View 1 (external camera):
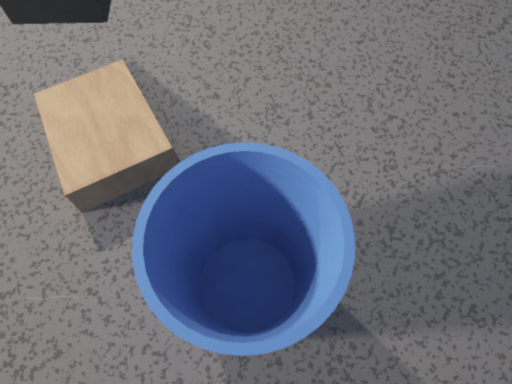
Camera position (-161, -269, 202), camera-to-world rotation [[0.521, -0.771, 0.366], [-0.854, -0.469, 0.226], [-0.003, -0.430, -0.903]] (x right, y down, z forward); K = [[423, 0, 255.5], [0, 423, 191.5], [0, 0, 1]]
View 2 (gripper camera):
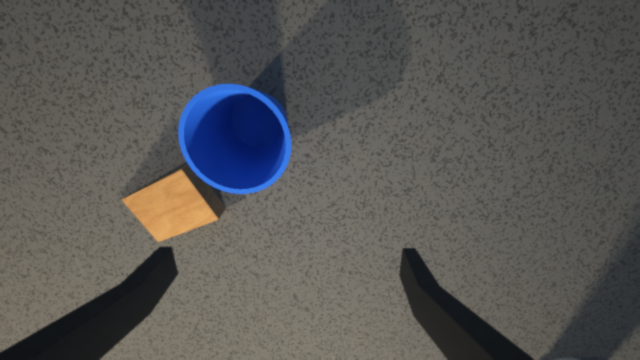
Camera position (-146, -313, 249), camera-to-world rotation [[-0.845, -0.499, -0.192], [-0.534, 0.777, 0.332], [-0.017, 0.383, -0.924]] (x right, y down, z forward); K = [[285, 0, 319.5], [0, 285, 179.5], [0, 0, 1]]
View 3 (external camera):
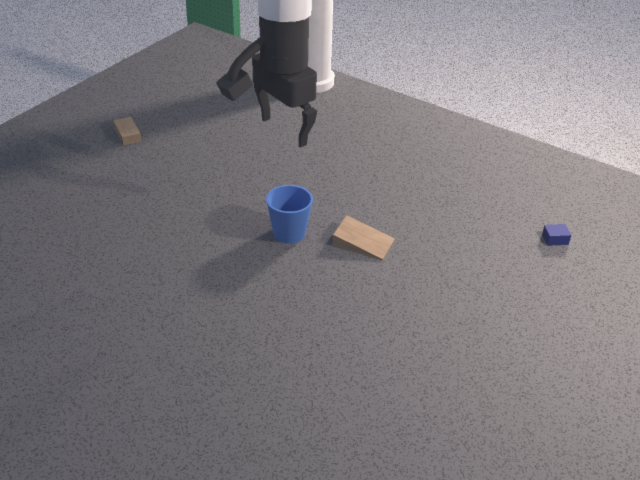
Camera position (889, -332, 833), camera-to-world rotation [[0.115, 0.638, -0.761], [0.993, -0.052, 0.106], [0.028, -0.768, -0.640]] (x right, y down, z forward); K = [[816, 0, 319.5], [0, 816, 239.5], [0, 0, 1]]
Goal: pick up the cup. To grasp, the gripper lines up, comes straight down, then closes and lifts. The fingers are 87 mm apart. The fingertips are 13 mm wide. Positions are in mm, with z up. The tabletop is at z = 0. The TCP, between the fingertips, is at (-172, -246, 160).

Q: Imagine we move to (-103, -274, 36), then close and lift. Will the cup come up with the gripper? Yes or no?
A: No

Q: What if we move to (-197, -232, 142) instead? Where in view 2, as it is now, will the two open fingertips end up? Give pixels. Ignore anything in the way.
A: (231, 278) and (414, 280)

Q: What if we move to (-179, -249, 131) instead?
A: (219, 223) and (401, 224)

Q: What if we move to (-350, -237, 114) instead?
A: (454, 343) and (586, 344)
